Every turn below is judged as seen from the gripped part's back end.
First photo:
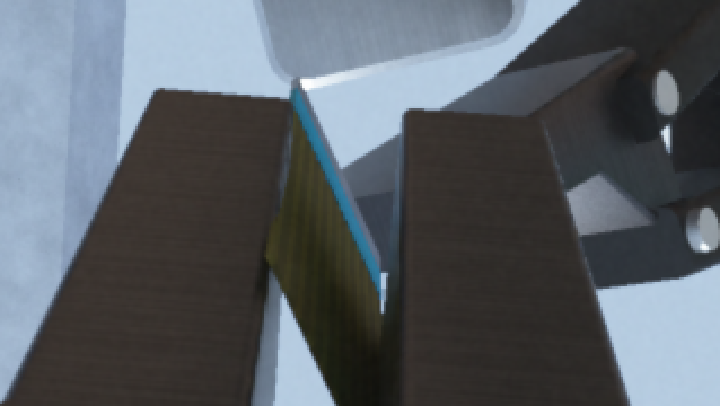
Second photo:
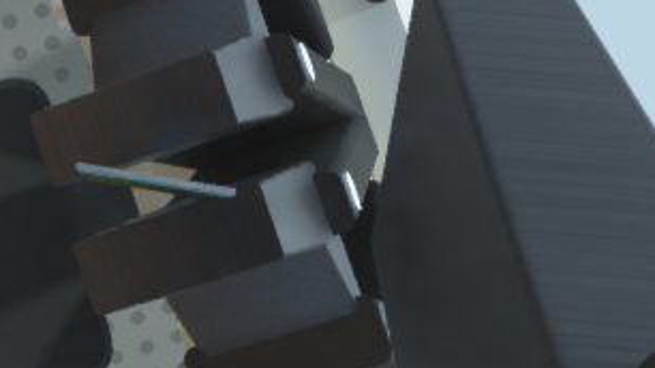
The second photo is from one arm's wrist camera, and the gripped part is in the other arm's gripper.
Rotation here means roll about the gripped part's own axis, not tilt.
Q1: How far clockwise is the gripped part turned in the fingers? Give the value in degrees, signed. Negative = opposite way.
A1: -28
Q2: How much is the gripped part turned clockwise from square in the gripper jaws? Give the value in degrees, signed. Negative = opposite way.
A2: -28
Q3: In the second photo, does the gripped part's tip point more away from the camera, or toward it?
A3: toward
